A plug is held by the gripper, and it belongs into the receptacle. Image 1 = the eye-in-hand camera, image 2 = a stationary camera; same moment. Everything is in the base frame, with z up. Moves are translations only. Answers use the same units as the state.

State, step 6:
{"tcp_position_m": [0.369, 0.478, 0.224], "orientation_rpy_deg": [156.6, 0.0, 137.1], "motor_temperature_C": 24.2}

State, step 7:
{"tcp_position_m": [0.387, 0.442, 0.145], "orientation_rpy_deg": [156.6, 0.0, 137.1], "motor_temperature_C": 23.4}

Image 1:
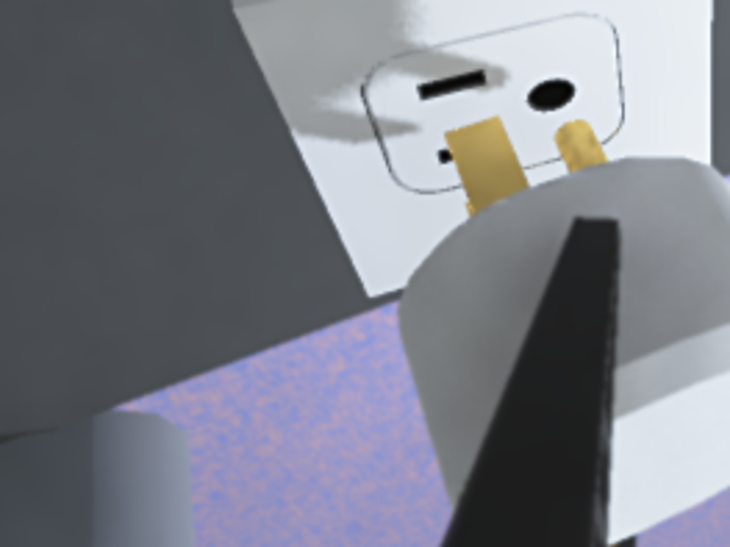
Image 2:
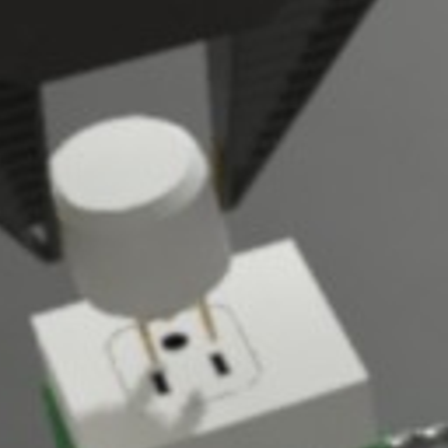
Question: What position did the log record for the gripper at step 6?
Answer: [0.369, 0.478, 0.224]

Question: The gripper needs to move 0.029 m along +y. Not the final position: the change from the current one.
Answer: [0.000, 0.029, 0.000]

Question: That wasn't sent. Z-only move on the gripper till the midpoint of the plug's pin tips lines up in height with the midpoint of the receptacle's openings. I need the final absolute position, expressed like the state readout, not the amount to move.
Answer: [0.387, 0.442, 0.138]
